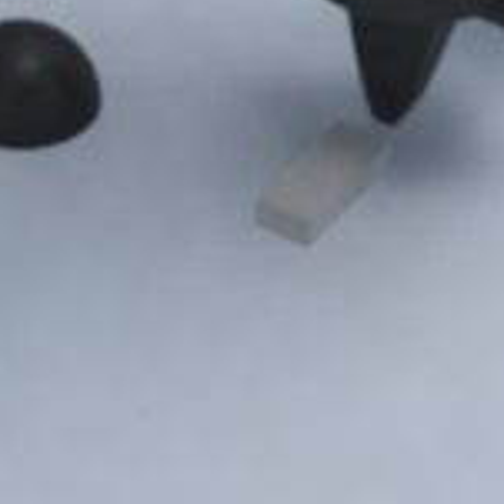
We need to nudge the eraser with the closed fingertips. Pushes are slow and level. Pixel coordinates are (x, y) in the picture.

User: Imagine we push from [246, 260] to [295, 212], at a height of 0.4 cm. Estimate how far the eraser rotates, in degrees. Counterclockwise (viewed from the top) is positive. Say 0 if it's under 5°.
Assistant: 0
